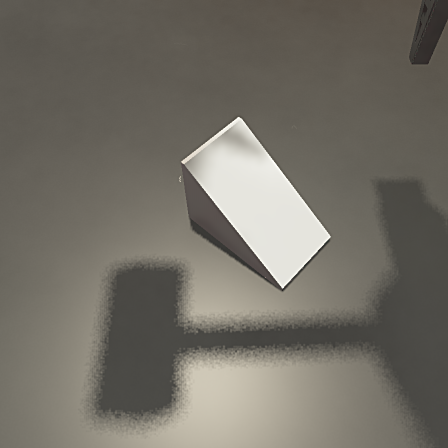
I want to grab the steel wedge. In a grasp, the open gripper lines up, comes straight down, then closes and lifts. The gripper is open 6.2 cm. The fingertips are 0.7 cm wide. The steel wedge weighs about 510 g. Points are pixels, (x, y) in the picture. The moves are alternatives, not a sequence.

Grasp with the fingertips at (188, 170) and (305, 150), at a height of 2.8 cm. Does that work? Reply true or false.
false

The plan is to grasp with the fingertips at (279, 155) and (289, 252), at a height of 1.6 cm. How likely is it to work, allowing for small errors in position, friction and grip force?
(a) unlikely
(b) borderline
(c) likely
a

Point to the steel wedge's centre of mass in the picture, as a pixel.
(245, 201)
